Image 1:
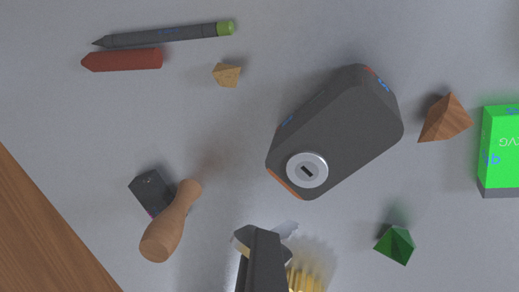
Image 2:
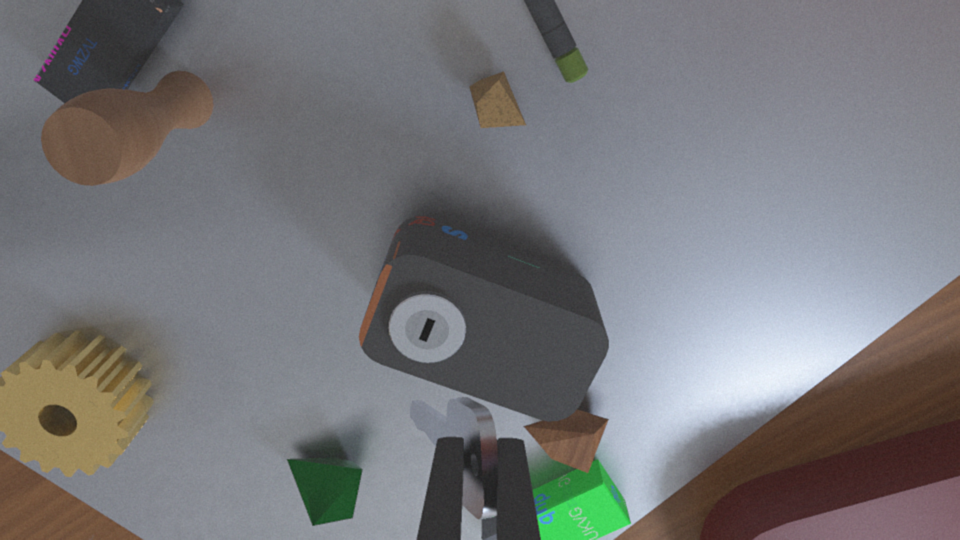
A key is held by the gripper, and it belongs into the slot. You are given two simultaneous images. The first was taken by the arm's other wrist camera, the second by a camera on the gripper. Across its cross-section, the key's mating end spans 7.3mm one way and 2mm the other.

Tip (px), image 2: (414, 413)
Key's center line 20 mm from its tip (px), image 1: (282, 233)
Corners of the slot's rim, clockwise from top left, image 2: (427, 317), (435, 320), (426, 342), (418, 339)
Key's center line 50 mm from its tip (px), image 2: (485, 465)
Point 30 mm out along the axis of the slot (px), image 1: (301, 204)

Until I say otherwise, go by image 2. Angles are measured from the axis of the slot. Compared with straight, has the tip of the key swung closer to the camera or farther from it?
farther

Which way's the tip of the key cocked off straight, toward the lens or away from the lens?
Away

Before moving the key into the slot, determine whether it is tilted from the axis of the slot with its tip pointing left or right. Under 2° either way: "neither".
Left

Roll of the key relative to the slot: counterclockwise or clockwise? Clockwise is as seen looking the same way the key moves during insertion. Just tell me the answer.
Counterclockwise
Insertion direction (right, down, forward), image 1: [0.19, -0.49, 0.85]

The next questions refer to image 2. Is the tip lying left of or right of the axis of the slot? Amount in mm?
Right, 0.2 mm
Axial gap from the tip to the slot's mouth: 45.4 mm
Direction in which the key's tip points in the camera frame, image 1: [0.37, -0.01, 0.93]
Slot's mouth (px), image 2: (427, 329)

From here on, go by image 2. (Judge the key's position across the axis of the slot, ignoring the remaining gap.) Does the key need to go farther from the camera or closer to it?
Farther from the camera, by 0.8 mm.

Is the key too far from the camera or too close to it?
Too close to the camera, by 0.8 mm.
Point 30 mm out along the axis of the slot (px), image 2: (418, 382)
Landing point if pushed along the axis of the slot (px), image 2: (428, 327)
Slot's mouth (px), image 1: (306, 171)

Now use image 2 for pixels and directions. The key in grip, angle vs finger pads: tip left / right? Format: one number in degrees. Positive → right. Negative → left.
-20
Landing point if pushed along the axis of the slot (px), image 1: (305, 170)
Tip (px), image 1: (296, 224)

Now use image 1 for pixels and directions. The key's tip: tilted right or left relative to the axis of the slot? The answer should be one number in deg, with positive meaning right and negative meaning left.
14

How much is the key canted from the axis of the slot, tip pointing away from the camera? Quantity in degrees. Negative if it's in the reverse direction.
27
